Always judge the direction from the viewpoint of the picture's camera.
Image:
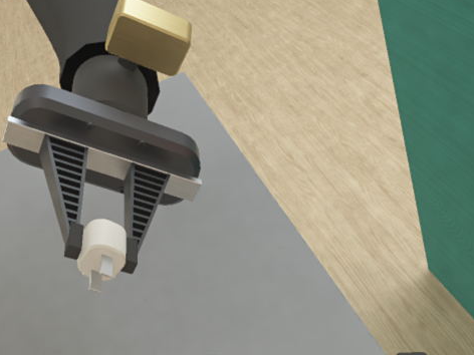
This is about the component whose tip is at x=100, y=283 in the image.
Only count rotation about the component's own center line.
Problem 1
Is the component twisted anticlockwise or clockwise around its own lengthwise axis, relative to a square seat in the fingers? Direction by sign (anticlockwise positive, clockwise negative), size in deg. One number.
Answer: -9
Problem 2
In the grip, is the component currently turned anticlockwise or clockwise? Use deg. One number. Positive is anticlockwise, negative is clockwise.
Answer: -9
